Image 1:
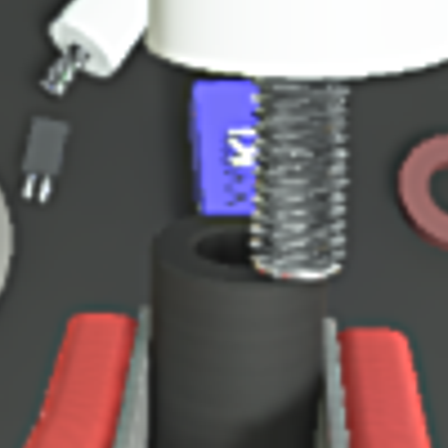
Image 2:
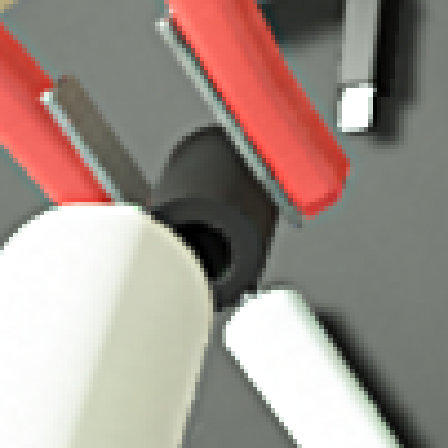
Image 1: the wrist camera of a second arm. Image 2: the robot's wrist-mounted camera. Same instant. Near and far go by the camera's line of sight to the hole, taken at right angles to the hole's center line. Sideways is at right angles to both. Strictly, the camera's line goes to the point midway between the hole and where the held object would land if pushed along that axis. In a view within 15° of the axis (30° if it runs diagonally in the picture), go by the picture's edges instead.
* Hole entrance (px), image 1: (240, 244)
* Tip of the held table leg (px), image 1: (297, 261)
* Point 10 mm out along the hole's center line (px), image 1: (245, 142)
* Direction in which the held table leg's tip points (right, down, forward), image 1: [0.02, 0.94, 0.33]
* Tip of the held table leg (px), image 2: (126, 233)
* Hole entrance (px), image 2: (197, 255)
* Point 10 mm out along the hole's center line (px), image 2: (184, 292)
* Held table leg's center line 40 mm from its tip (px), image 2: (68, 404)
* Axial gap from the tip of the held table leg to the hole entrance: 2.1 mm
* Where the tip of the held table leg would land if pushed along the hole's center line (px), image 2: (130, 226)
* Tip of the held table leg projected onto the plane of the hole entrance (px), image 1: (296, 283)
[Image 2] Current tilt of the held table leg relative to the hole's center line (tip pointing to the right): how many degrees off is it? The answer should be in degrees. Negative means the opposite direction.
-3
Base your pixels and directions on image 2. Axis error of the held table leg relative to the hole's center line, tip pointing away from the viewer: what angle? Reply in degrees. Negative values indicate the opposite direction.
1
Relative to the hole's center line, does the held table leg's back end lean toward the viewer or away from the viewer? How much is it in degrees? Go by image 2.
Toward, 1 deg
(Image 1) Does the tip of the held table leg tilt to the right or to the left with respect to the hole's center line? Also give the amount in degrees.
Right, 3 deg
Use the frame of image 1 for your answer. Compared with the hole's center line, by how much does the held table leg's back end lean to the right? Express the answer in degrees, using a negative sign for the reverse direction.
-3
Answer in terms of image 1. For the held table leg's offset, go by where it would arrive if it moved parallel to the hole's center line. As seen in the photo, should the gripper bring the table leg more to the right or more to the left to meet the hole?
It should bring it more to the left.
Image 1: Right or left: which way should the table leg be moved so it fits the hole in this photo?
left
